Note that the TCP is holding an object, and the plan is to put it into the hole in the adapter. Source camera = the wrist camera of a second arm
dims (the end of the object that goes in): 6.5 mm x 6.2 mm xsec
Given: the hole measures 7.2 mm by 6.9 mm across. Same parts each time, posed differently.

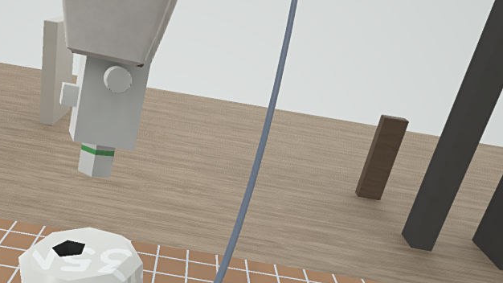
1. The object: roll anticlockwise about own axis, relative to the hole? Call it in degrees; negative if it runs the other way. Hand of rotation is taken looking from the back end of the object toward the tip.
16
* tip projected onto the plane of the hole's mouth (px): [97, 250]

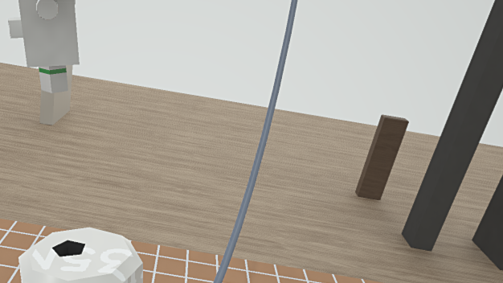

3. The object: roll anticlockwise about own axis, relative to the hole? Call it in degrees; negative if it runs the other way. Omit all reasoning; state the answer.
15
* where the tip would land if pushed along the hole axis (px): [63, 198]

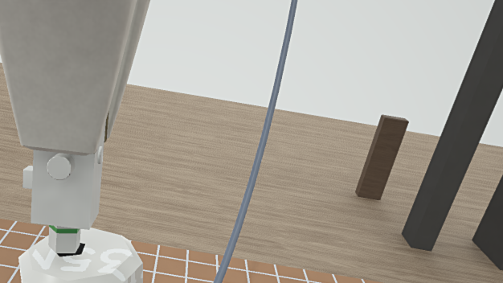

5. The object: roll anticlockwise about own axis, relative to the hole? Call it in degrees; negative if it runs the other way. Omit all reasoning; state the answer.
0
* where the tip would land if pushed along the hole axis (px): [65, 255]
